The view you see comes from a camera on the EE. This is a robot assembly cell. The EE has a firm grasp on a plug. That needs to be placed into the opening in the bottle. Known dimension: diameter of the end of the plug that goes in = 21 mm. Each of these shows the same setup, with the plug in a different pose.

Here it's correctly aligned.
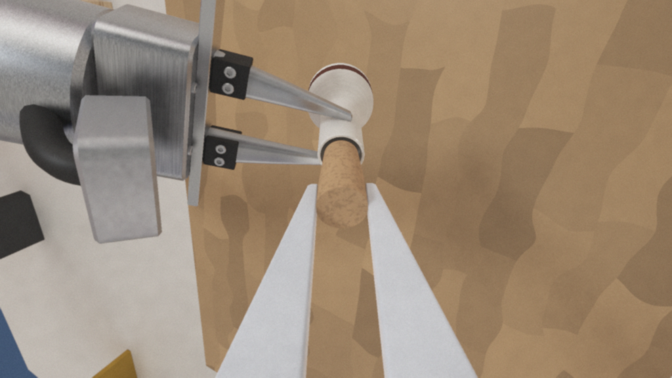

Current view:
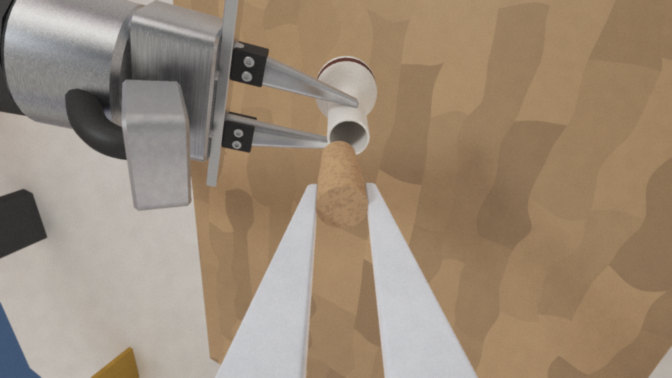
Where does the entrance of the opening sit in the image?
[348, 138]

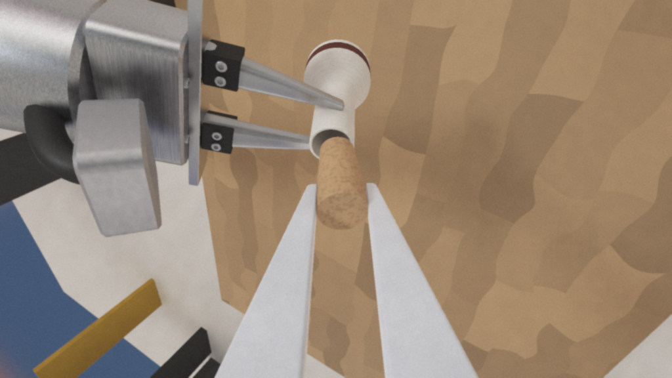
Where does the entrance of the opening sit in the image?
[331, 145]

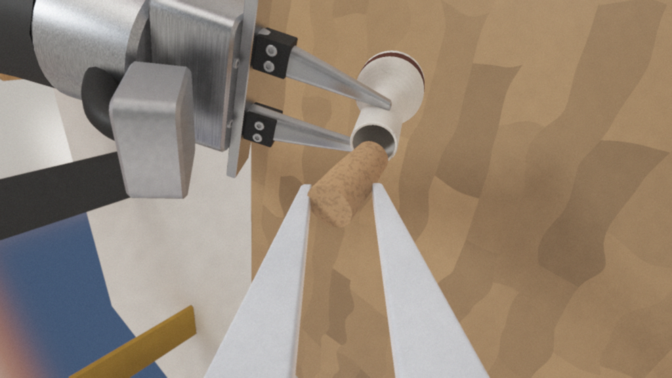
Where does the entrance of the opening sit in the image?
[373, 144]

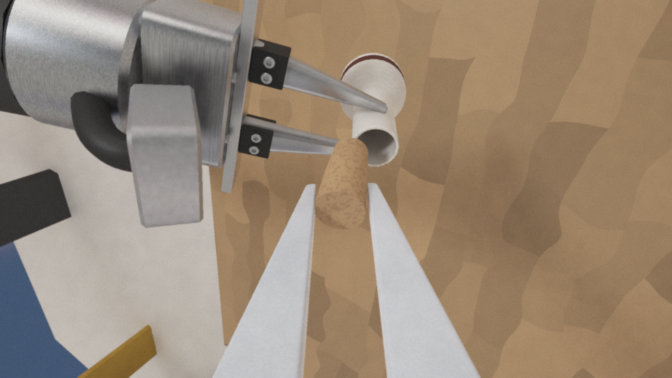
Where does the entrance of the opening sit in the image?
[375, 147]

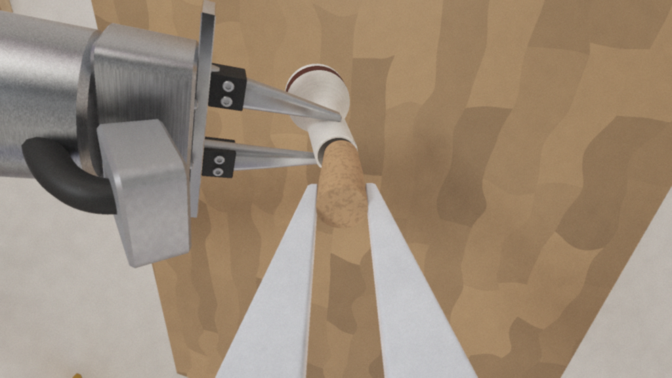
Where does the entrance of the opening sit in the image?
[336, 154]

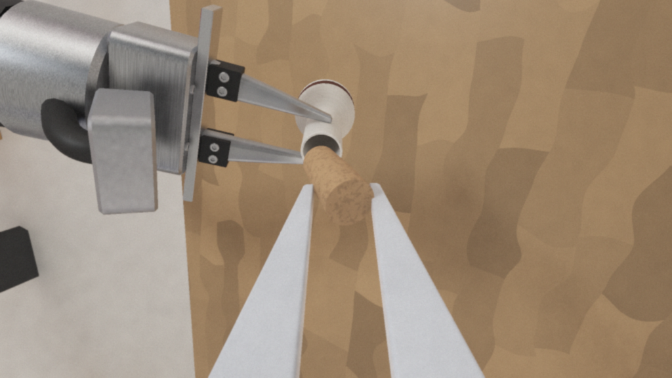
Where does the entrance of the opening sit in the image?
[321, 151]

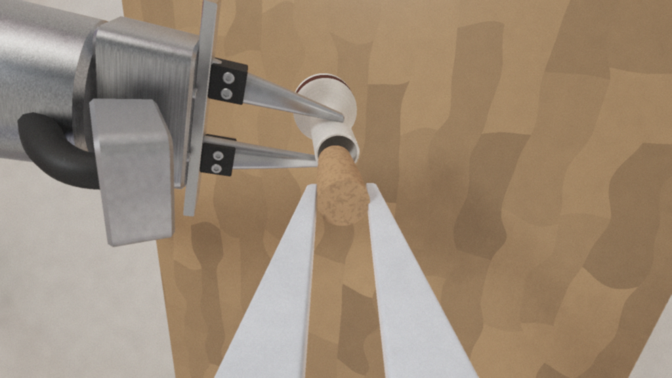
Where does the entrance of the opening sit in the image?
[337, 154]
